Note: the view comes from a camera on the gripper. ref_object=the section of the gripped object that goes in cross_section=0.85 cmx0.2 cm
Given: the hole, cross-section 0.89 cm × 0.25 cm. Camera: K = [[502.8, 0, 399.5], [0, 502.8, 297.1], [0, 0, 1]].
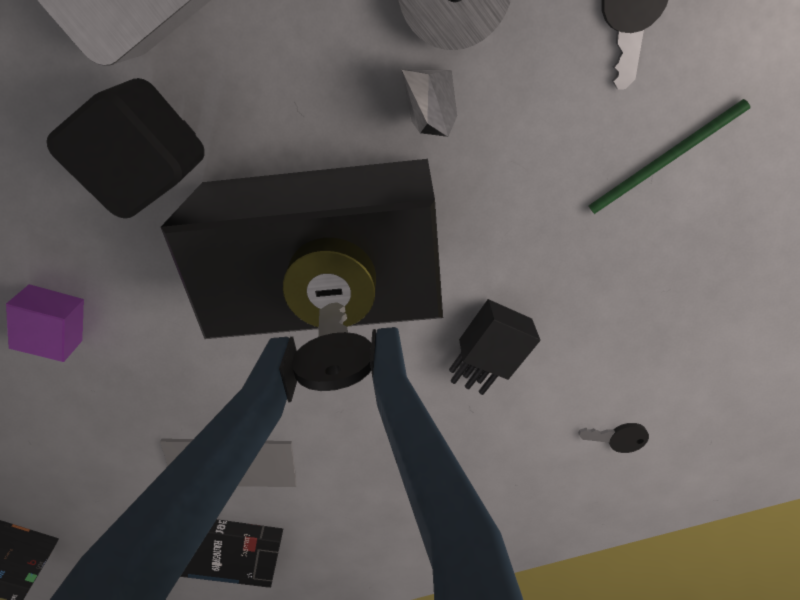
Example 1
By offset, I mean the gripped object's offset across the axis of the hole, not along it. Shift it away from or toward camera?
Away
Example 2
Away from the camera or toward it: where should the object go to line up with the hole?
Away from it
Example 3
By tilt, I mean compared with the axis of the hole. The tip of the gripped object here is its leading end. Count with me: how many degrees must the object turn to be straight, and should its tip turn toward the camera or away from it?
5 degrees, toward the camera.
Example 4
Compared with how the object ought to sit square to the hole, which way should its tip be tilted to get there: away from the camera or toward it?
Toward it
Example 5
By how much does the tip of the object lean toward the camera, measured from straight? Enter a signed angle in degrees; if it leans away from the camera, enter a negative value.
-5°
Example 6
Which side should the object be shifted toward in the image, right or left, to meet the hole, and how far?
Left, 2.3 mm
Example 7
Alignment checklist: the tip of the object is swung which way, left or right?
left
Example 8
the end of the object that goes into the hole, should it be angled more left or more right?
right
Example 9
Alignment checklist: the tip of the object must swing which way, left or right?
right
